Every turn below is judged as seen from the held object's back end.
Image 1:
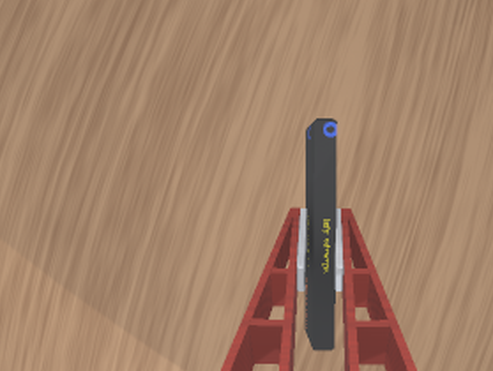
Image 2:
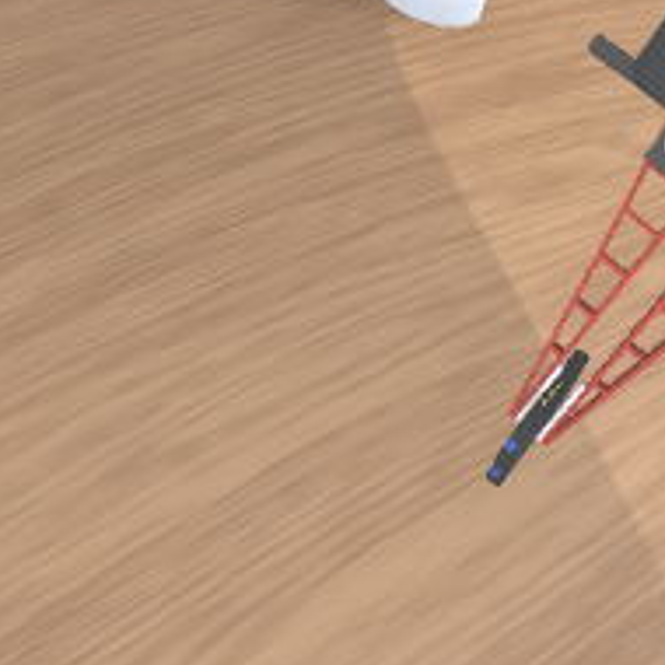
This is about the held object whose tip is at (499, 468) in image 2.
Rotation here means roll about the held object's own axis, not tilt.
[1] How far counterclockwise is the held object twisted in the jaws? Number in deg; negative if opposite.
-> -8
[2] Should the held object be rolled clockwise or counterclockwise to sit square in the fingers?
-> counterclockwise
